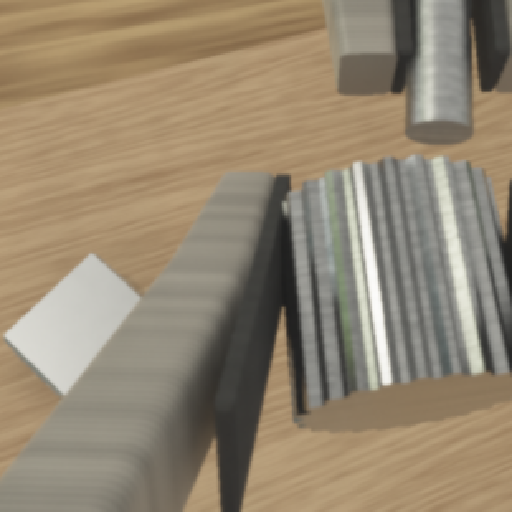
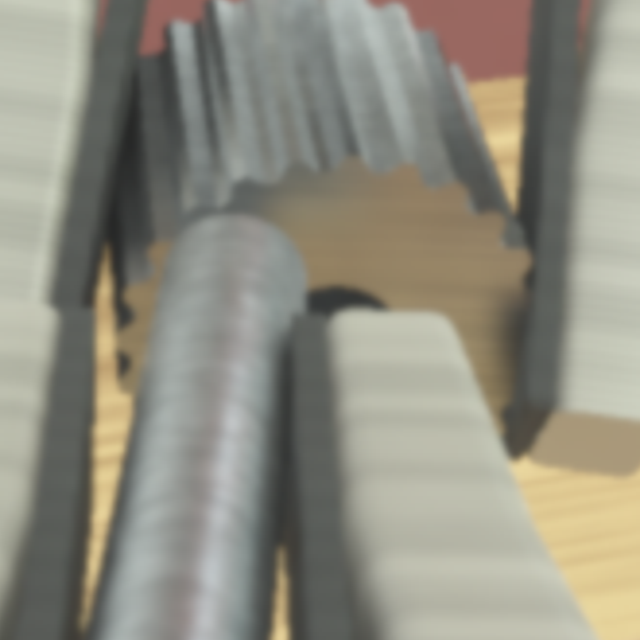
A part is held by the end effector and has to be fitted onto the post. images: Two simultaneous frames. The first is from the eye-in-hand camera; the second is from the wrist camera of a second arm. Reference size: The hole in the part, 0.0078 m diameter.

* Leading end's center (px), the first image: (385, 202)
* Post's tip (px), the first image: (439, 133)
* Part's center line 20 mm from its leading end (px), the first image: (413, 390)
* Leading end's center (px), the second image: (331, 344)
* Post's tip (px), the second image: (234, 279)
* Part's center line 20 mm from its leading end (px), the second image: (291, 158)
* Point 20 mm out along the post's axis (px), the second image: (259, 118)
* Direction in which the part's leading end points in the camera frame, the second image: [0.09, 0.42, -0.90]
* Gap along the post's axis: 5.8 mm
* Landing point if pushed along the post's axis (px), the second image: (327, 401)
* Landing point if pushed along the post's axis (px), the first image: (386, 153)
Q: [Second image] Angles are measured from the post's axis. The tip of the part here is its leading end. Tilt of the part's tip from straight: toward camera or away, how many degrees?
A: Away, 4.4°
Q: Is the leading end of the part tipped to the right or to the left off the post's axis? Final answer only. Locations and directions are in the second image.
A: Right
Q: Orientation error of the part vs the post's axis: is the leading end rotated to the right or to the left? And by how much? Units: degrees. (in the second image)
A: Right, 9.7°
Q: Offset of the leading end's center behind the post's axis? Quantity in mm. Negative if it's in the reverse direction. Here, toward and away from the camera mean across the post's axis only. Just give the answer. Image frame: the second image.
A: 6.6
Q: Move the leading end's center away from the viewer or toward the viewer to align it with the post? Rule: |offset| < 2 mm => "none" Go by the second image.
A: Toward
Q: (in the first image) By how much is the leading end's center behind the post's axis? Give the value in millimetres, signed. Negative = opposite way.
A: 6.4
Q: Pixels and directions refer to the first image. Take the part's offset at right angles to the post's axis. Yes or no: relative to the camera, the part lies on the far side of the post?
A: Yes
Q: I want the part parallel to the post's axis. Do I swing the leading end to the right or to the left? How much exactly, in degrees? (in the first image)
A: Right, 9.9°
